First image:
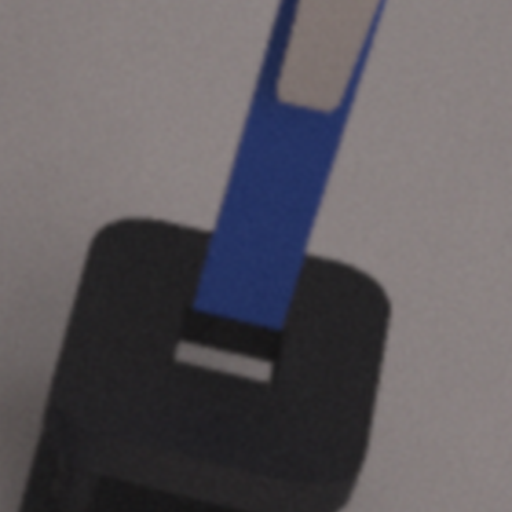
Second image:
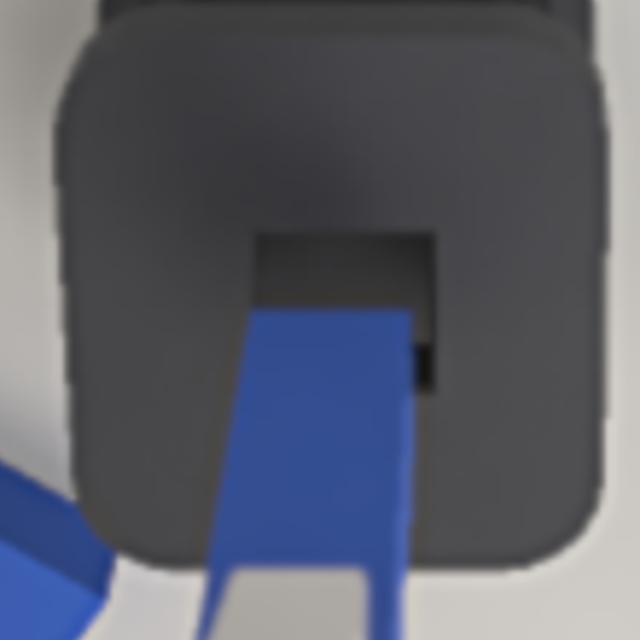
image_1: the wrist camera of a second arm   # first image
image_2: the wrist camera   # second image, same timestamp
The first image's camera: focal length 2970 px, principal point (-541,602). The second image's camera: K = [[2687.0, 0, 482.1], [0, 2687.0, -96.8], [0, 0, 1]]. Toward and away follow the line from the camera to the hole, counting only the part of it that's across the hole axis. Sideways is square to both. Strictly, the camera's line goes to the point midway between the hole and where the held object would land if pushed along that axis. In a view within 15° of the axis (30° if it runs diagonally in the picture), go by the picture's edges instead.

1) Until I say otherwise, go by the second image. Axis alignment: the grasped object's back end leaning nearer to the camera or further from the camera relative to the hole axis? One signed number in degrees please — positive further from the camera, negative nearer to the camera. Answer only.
-1
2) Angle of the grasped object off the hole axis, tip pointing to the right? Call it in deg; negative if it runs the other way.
0
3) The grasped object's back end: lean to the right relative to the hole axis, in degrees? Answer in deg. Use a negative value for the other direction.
0
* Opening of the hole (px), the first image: (229,345)
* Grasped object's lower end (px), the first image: (242,294)
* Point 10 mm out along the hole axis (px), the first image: (251,273)
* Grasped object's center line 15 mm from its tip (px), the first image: (277,179)
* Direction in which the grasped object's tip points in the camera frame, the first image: [-0.03, 0.68, 0.74]
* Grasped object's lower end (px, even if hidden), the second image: (332,378)
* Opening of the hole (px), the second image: (344,313)
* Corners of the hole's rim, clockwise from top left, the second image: (255,236), (429,235), (430,388), (260,389)
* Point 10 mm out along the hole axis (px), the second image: (335,400)
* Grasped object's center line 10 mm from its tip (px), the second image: (322,472)
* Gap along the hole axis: 7 mm
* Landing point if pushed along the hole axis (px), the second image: (339,317)
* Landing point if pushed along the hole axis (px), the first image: (226,346)
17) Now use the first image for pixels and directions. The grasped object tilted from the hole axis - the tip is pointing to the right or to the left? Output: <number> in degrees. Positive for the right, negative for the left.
0
